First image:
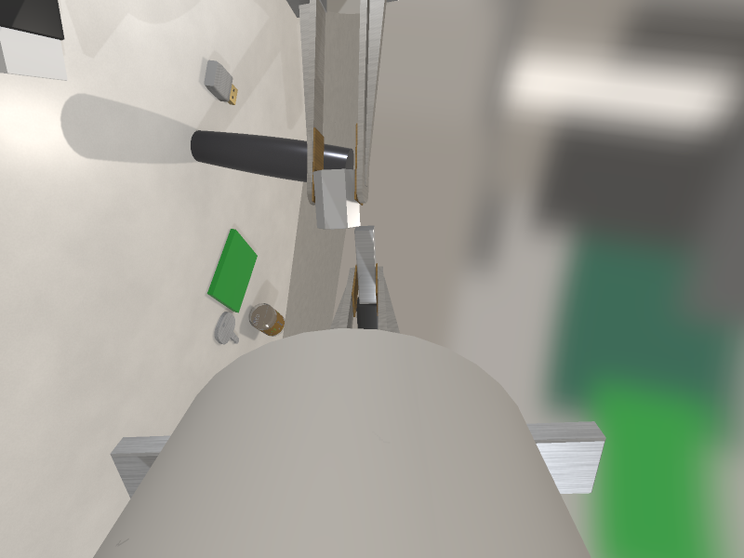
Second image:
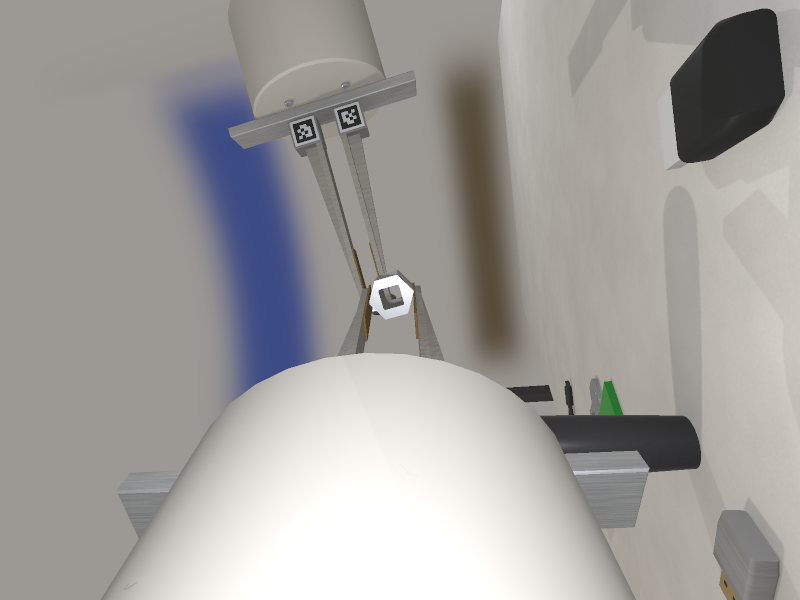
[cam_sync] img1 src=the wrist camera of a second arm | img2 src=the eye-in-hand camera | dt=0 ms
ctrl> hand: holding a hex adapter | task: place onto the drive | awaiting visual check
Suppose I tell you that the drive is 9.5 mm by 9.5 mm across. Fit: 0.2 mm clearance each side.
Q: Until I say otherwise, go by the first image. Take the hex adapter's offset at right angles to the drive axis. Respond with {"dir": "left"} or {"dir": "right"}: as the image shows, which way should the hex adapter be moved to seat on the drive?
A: {"dir": "right"}

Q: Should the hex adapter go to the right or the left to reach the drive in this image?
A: The right

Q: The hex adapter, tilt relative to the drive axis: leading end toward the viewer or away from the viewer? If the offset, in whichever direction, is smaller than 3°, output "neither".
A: Toward

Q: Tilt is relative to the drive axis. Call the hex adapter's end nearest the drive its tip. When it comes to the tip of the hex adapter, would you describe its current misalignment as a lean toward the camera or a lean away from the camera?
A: Toward

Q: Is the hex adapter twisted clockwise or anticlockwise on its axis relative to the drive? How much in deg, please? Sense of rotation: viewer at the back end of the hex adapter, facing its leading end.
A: 3° anticlockwise

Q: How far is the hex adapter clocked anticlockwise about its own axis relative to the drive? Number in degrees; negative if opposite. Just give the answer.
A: 3

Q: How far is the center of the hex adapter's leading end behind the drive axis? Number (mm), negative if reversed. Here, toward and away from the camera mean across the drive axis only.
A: -2.3

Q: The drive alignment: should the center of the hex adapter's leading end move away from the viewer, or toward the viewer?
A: Away
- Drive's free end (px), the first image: [364, 228]
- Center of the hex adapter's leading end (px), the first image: [338, 227]
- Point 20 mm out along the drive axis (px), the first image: [362, 188]
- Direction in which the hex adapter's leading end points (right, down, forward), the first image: [0.04, 0.97, 0.22]
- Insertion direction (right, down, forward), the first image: [0.05, 0.92, 0.39]
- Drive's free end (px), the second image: [372, 302]
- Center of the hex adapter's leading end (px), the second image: [393, 289]
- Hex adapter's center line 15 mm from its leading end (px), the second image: [392, 293]
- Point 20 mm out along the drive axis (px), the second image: [367, 301]
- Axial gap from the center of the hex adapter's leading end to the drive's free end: 1.8 mm
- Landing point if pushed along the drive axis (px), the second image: [393, 289]
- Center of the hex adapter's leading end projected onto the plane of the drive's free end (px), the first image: [338, 231]
